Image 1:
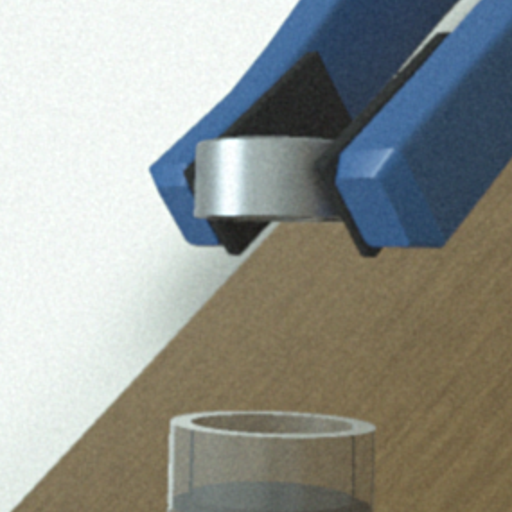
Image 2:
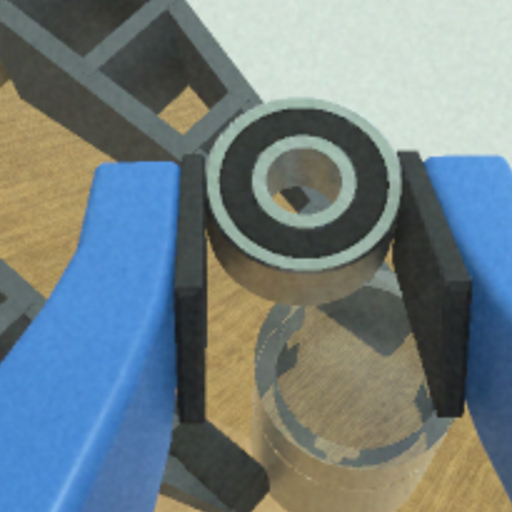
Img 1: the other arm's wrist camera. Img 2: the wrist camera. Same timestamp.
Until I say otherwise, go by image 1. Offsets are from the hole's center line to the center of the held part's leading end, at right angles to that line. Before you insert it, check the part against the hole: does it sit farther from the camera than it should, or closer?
Closer
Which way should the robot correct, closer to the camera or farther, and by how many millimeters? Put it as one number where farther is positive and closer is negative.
+10 mm
